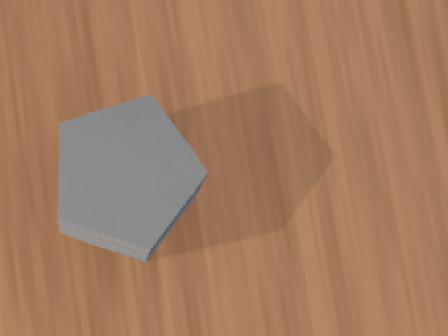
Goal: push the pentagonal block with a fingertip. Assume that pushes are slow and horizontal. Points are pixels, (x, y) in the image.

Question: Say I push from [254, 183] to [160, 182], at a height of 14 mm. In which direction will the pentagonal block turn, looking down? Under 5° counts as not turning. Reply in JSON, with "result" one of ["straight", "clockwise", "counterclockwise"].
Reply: {"result": "straight"}
